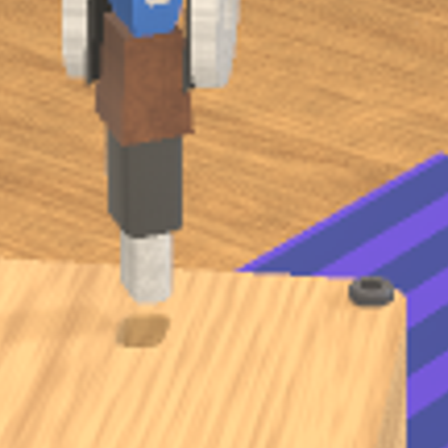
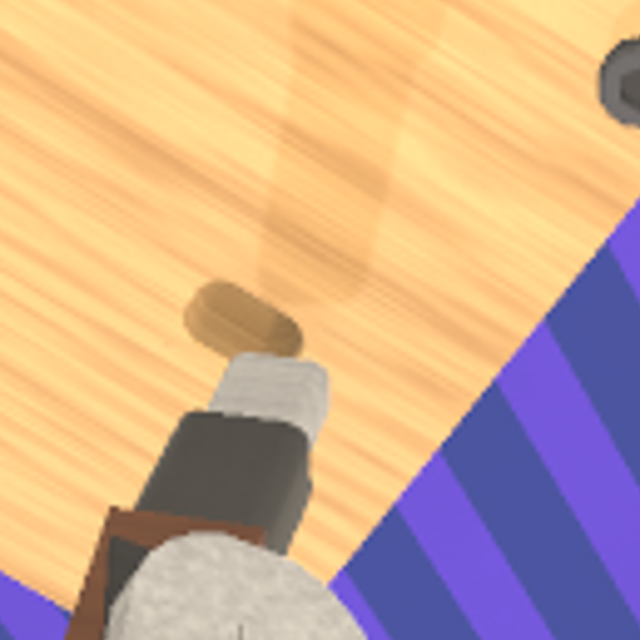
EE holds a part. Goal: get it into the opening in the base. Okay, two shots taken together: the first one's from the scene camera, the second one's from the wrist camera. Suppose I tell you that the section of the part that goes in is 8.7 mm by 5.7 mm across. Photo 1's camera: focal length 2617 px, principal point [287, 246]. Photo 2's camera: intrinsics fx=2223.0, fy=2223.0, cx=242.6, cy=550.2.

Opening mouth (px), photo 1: [142, 329]
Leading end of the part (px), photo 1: [145, 288]
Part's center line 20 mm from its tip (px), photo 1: [144, 162]
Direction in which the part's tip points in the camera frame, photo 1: [-0.02, 0.87, 0.49]
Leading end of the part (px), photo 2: [280, 384]
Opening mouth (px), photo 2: [241, 331]
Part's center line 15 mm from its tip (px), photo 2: [231, 487]
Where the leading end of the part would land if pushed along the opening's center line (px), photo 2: [290, 358]
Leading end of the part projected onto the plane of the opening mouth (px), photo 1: [146, 314]

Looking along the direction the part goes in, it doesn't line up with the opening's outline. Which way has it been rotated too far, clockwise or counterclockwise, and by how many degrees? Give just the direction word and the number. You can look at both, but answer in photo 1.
counterclockwise 31

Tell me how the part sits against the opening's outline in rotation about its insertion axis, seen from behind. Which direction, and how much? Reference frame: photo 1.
Counterclockwise, 31 degrees

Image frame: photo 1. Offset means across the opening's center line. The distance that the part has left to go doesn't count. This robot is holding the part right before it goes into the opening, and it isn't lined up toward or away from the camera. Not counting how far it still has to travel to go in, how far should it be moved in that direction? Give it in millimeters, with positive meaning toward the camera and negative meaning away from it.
+4.6 mm

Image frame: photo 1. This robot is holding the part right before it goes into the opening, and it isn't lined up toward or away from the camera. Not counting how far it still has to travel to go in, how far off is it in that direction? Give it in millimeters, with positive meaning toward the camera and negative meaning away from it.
-4.6 mm

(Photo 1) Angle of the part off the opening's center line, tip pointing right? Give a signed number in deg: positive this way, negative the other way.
-1

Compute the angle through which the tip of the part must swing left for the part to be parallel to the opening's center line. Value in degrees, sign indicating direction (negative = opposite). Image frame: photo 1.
-1

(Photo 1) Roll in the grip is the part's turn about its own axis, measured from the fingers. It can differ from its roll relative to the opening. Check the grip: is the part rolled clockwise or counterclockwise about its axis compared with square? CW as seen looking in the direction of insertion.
Counterclockwise

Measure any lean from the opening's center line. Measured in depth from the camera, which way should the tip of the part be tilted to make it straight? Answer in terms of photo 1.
Toward the camera

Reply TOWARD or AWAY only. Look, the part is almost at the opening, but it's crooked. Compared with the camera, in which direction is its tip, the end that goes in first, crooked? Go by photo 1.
AWAY

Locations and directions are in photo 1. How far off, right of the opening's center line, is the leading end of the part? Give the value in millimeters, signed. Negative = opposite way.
+0.8

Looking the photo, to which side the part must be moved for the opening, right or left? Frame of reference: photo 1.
Left

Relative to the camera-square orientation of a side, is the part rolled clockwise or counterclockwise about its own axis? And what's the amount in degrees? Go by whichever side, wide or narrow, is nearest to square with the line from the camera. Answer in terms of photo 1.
Can't tell exactly from this view: somewhere between 5 degrees clockwise and 27 degrees counterclockwise. A closer look or another angle would help.

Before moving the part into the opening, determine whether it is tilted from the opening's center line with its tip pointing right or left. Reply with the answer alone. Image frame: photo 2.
Right

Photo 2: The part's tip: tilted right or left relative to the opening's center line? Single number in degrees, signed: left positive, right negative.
-3
